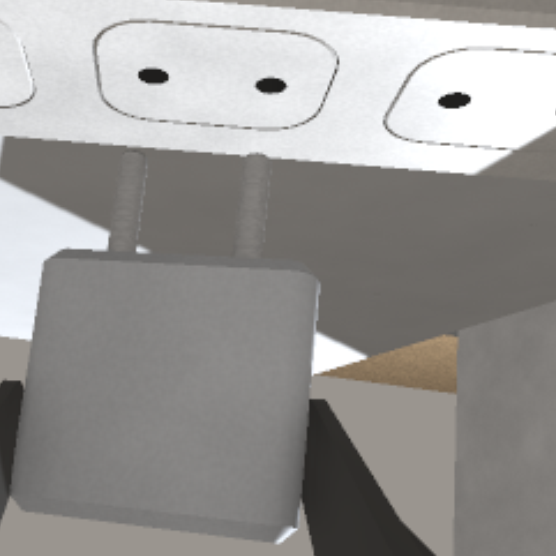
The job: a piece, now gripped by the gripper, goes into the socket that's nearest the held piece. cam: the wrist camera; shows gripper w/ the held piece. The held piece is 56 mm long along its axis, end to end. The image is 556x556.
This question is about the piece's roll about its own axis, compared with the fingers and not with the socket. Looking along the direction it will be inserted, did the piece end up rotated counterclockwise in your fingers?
Yes
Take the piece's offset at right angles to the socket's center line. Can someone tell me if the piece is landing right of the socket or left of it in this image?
It's landing left of it.
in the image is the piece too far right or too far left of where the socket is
too far left
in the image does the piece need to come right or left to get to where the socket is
right
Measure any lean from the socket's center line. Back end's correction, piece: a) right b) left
a
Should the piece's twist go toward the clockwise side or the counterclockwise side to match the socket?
clockwise
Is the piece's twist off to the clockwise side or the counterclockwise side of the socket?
counterclockwise
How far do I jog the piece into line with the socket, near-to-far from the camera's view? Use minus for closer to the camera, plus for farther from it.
+5 mm
